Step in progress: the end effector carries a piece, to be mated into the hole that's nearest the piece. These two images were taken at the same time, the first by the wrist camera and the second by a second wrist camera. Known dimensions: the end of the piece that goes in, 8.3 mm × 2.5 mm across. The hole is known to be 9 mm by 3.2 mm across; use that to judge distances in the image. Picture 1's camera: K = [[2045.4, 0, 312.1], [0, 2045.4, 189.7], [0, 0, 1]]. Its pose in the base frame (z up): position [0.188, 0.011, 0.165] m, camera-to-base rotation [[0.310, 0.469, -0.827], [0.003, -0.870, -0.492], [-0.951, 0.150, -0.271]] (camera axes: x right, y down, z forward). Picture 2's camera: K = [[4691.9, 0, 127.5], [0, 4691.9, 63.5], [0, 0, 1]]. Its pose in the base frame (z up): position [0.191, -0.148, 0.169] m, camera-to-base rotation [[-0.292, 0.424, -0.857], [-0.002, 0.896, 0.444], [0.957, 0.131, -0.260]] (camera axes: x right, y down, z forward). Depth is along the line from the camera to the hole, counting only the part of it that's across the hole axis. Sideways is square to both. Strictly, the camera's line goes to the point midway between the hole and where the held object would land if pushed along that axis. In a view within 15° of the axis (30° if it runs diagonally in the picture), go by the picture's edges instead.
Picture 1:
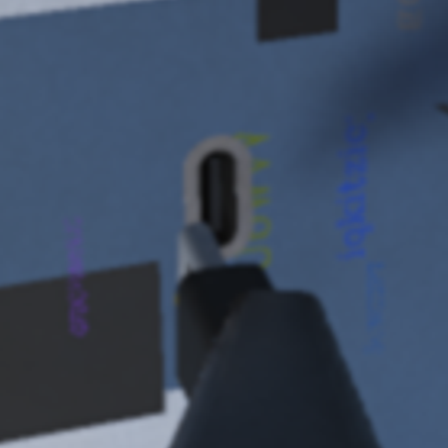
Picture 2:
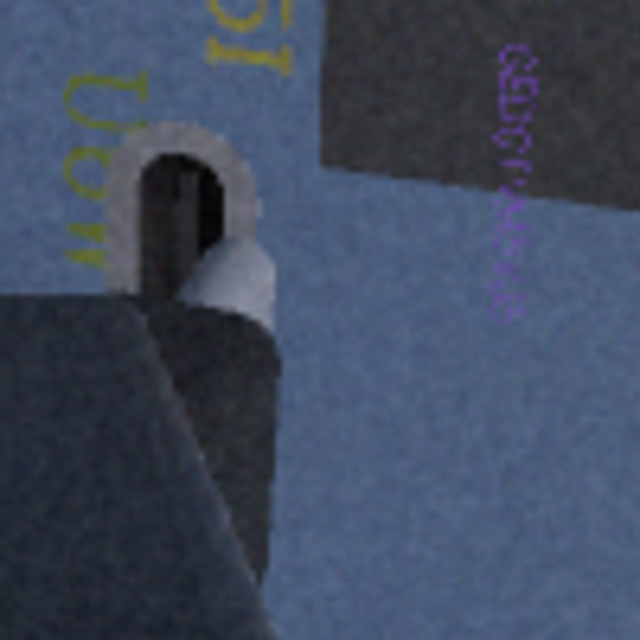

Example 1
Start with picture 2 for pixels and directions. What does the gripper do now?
Swing the piece's back end 3.4° away from the viewer, pivoting on its tip. Move the piece 3.0 mm to the left and 2.9 mm away from the viewer. Then guide it straight in.
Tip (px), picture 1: (193, 266)
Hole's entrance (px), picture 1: (218, 199)
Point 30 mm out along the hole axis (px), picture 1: (340, 412)
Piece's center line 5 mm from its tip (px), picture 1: (211, 304)
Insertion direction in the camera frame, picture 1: [-0.31, -0.47, 0.83]
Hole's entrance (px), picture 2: (180, 266)
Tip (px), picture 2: (236, 347)
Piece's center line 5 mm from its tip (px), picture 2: (194, 412)
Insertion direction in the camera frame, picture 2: [0.29, -0.42, 0.86]
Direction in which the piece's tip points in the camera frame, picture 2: [0.29, -0.36, 0.88]
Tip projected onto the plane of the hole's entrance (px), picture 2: (291, 250)
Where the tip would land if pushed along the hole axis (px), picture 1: (169, 221)
